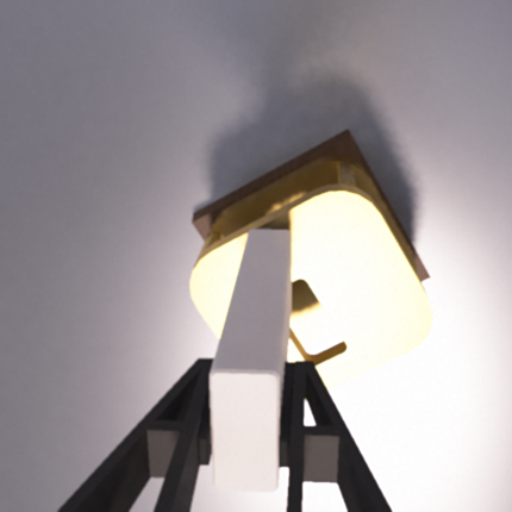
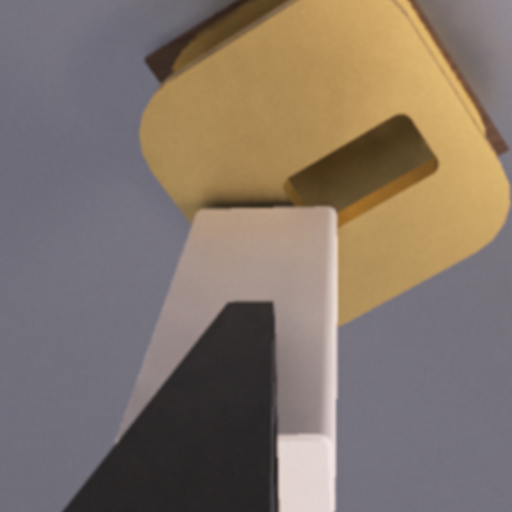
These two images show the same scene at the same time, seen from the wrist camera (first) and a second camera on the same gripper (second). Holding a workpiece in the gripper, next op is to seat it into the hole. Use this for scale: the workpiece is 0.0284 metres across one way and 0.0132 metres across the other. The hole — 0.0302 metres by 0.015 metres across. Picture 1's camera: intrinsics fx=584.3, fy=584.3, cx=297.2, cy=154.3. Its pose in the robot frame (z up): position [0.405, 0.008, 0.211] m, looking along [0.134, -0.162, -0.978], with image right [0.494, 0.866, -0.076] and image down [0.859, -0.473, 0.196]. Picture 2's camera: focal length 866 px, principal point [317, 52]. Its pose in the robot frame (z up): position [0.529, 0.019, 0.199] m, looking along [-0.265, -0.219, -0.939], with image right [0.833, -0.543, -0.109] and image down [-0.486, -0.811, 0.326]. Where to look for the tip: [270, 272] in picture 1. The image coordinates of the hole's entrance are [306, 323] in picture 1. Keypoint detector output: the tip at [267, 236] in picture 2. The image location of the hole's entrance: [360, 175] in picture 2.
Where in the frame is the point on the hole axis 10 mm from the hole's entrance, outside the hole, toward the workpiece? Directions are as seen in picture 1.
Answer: [306, 342]
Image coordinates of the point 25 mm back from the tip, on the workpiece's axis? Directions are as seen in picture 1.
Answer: [263, 317]
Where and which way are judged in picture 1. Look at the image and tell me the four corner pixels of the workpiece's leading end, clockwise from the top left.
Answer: [249, 229], [290, 230], [289, 313], [250, 311]
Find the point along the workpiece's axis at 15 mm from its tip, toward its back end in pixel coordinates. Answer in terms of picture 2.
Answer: [260, 274]
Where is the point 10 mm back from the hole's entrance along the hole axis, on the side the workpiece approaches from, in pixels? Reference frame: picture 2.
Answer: [361, 197]
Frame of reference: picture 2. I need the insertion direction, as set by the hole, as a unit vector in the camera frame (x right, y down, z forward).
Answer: [0.03, -0.28, 0.96]
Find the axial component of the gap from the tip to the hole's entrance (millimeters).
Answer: 3.4
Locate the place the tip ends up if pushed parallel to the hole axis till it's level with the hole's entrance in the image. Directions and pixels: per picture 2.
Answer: [268, 228]
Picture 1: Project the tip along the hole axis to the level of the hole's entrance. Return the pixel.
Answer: [270, 267]
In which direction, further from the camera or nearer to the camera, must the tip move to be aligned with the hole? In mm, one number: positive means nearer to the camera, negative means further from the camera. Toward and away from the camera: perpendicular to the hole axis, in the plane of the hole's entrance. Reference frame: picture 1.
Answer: -18.6
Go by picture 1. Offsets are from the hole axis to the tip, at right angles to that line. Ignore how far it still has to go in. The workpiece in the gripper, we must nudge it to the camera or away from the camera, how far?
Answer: Away from the camera, 18.6 mm.
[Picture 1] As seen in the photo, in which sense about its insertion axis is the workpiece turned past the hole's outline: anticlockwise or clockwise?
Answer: clockwise
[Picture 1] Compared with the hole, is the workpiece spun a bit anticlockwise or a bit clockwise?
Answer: clockwise
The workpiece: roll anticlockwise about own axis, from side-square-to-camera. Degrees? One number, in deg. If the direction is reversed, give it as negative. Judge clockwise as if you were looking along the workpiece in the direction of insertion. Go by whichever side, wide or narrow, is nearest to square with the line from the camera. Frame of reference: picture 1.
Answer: 8
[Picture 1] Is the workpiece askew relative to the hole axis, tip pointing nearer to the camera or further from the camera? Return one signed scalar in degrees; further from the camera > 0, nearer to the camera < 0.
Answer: 0
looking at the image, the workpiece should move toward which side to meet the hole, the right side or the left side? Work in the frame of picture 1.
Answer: the right side
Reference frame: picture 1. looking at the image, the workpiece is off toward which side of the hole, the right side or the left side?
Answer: the left side
